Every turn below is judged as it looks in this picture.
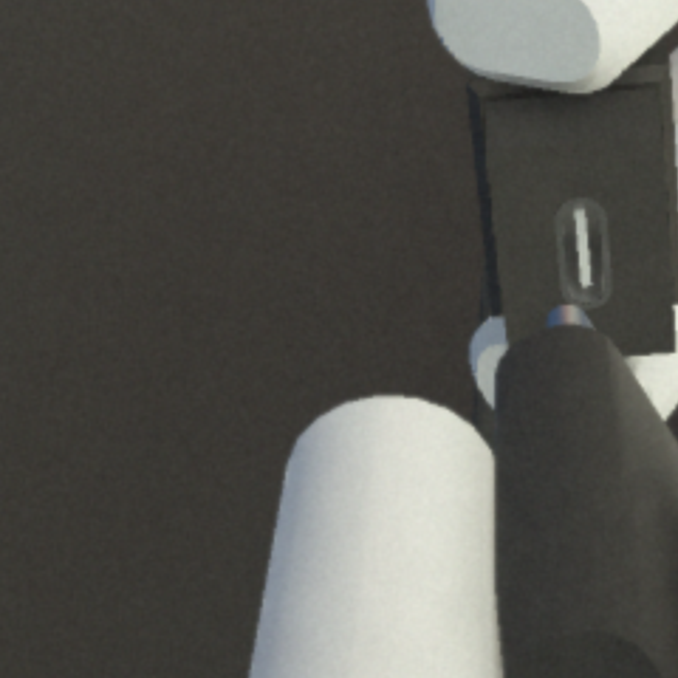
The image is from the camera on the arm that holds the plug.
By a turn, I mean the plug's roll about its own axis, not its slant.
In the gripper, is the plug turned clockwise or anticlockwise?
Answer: Anticlockwise
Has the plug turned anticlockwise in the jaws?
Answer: Yes
